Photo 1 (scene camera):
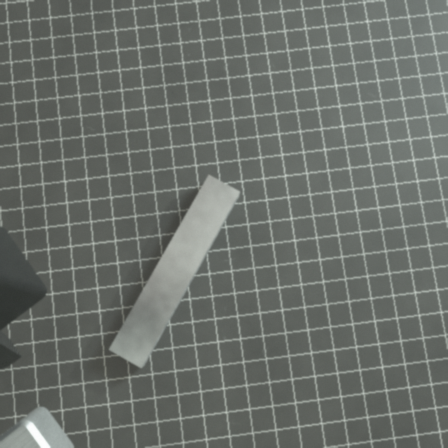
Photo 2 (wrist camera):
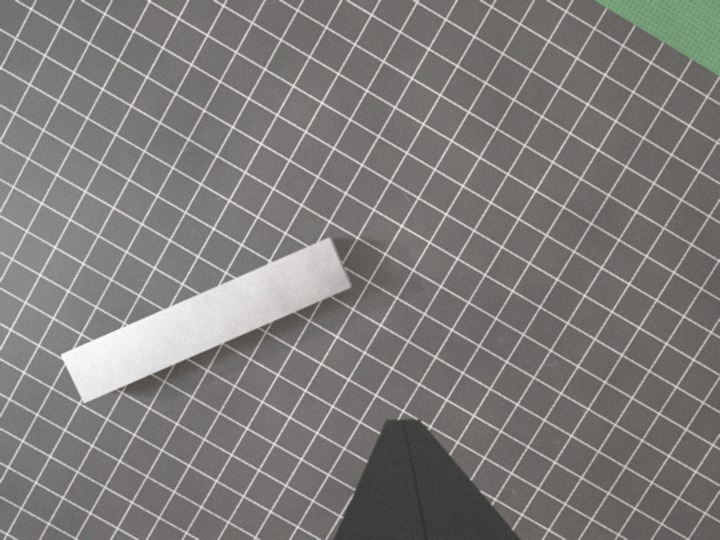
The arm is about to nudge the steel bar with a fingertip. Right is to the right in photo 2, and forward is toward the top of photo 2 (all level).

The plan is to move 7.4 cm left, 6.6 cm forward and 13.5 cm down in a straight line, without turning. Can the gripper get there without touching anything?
Yes.
